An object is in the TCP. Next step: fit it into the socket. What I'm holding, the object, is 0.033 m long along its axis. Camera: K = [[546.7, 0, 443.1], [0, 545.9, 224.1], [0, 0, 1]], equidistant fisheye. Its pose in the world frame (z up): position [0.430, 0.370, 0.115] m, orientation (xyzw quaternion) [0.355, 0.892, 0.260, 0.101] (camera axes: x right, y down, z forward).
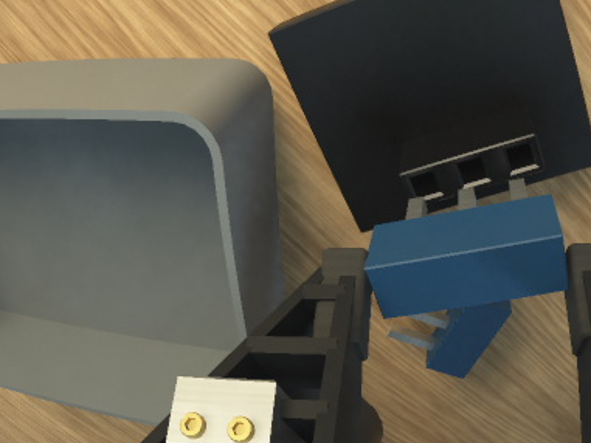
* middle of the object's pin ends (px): (467, 195)
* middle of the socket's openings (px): (472, 172)
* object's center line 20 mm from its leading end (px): (467, 242)
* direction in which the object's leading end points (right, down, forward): [0.03, -0.53, 0.85]
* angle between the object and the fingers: 21.8°
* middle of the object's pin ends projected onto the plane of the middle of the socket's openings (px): (466, 188)

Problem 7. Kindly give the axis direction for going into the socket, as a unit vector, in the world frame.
[0.00, 0.00, -1.00]

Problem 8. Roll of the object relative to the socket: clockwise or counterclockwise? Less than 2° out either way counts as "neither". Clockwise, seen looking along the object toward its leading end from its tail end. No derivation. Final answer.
clockwise

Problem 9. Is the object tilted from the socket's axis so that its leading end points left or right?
right

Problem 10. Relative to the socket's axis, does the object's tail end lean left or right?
left

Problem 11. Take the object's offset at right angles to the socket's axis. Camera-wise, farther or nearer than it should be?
Farther

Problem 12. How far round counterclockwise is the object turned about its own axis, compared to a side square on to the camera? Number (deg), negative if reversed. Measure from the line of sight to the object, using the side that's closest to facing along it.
11.0

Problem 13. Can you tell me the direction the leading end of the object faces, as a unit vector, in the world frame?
[-0.02, 0.03, -1.00]

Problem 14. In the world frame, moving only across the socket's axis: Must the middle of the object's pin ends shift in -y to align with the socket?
yes

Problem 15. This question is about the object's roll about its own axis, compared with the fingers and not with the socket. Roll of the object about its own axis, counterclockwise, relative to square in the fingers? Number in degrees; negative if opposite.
11.7

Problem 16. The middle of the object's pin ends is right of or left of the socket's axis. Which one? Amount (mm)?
2 mm left

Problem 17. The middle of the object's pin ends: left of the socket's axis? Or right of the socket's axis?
left
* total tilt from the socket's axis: 2.1°
